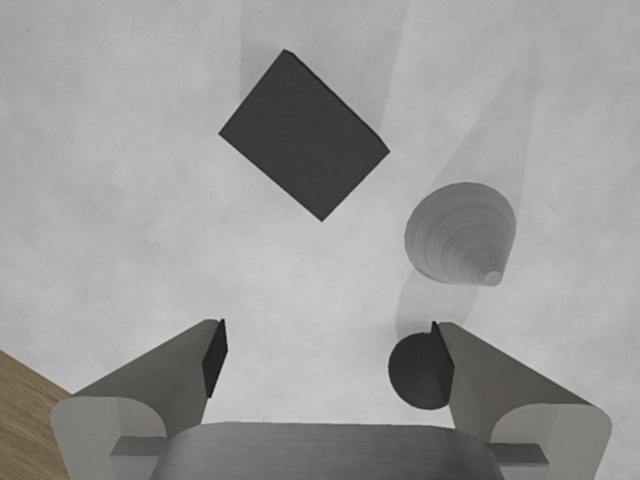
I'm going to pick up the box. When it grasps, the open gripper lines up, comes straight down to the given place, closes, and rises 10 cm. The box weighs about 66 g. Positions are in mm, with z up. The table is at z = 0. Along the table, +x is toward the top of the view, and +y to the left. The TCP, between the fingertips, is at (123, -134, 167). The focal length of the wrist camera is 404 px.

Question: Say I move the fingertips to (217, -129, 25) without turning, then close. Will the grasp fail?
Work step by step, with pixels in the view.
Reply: Open fingertips: (261, 58) and (384, 58)
Their height above the table: 25 mm
Way in: clear.
The fingers overlap it by 33 mm from their tips.
They meet a corner or a slope.
That's too steep for friction to hold.
Answer: Yes
